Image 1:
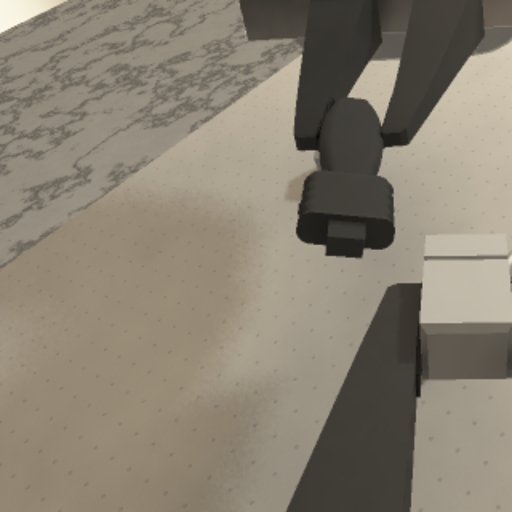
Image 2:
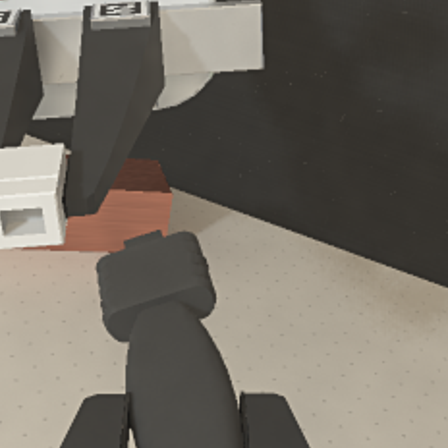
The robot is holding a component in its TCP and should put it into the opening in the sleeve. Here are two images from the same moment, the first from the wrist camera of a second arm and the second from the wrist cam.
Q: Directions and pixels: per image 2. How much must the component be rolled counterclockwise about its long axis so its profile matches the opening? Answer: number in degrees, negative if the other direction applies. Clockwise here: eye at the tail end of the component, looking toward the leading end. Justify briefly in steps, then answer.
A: Across its leading end, its midline runs from (127, 250) to (163, 238)
Matched to the opening, that would run from (126, 247) to (164, 241)
So it's rolled about 11° counterclockwise
So: -11
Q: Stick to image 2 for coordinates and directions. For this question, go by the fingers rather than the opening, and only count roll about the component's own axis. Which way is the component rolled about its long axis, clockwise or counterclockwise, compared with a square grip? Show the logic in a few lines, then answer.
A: Across its leading end, its midline runs from (127, 250) to (163, 238)
Square in the fingers, that would run from (126, 246) to (164, 242)
So it's rolled about 15° counterclockwise
So: Counterclockwise
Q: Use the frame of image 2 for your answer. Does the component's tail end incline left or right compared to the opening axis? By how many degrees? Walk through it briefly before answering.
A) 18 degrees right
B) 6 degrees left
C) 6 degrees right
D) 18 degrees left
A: Leading end at (145, 244)
50 mm back along its center line: (187, 425)
If it were straight, that would be at (149, 425)
The difference has a component of 37.6 px right
At about 7.03 px/mm, that's 37.6 / 7.03 = 5.3 mm
Its tail end leans asin(5.3 / 50) = 6° that way, so its leading end points left
So: C
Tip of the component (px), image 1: (345, 247)
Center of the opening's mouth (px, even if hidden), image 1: (466, 259)
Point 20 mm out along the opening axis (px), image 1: (465, 199)
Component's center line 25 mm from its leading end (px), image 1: (349, 182)
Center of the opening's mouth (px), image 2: (22, 222)
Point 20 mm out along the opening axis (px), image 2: (9, 277)
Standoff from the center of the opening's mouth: 7.7 mm
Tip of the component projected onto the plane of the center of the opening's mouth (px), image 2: (144, 224)
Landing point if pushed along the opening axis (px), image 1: (339, 273)
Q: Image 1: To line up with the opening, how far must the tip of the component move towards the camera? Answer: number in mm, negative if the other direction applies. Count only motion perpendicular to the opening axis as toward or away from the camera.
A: 6.0
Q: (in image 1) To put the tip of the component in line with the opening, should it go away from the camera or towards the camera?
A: Towards
